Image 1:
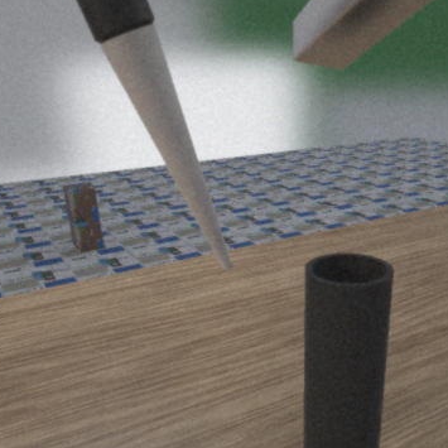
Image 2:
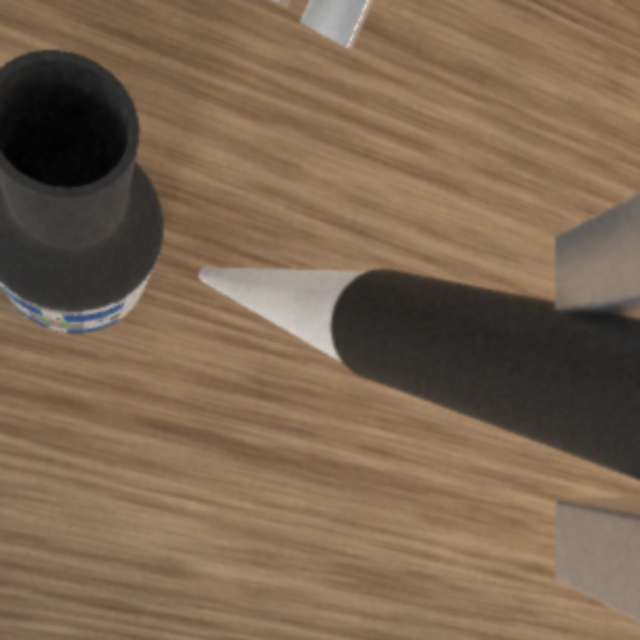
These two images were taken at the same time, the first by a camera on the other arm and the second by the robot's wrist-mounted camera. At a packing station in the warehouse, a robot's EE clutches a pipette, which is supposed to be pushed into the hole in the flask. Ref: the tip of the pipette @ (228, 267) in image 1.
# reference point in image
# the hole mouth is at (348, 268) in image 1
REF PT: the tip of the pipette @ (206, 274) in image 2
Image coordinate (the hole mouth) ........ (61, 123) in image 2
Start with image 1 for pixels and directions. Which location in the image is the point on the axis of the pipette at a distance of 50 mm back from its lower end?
(137, 58)
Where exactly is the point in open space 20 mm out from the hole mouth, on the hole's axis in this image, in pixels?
(352, 187)
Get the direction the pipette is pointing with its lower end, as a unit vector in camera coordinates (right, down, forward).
[0.33, 0.84, 0.43]
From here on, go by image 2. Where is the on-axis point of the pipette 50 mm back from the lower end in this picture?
(358, 318)
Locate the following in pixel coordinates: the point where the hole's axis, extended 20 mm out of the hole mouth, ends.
(57, 85)
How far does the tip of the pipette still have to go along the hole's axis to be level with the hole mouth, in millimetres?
0.5 mm
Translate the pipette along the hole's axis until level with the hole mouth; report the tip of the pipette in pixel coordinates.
(205, 275)
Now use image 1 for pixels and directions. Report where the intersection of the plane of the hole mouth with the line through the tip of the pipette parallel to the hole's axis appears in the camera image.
(228, 269)
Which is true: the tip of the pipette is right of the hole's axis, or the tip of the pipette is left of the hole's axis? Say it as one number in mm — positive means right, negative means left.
-29.7
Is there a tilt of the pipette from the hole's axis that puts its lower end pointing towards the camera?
No
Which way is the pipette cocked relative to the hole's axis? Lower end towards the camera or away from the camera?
Away
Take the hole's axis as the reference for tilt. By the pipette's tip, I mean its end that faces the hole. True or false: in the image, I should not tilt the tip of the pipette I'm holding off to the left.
False
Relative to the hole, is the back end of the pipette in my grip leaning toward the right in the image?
No
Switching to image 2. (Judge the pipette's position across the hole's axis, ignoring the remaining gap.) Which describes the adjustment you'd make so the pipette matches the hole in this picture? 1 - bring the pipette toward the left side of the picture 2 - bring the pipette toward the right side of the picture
1
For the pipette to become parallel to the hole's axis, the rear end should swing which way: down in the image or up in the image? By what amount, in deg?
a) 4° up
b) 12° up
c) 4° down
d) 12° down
b
